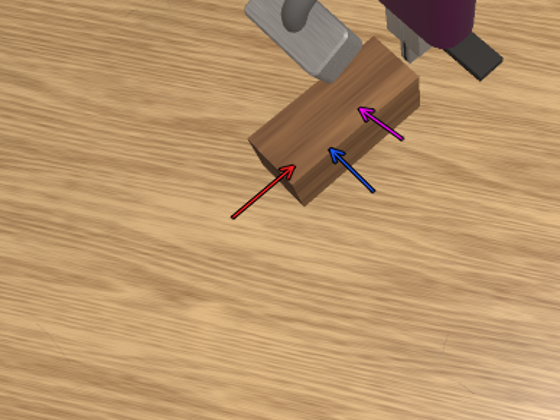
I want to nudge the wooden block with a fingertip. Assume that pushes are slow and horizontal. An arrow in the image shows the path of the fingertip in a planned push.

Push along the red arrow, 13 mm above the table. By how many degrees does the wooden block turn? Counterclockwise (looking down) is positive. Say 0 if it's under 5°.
0
